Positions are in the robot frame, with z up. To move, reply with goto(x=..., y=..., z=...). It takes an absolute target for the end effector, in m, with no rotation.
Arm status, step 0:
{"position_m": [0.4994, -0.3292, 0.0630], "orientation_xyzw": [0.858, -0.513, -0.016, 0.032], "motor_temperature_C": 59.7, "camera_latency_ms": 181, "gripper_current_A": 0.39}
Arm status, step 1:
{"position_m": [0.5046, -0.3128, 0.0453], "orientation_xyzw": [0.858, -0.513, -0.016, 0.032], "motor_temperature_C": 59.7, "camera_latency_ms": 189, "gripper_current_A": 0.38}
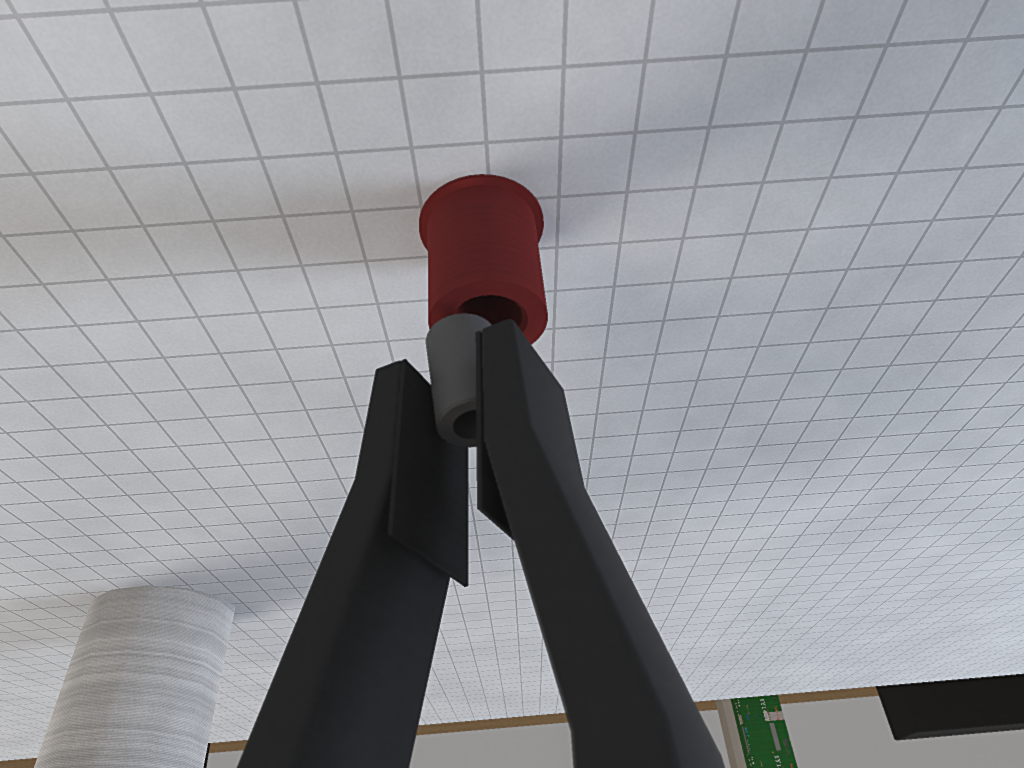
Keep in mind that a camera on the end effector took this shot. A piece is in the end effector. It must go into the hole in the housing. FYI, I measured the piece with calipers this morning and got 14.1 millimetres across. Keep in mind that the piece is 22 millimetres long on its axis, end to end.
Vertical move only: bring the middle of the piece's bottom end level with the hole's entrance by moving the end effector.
goto(x=0.5046, y=-0.3128, z=0.0405)
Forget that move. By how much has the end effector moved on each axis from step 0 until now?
[0.0052, 0.0164, -0.0177]
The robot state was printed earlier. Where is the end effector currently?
[0.5046, -0.3128, 0.0453]
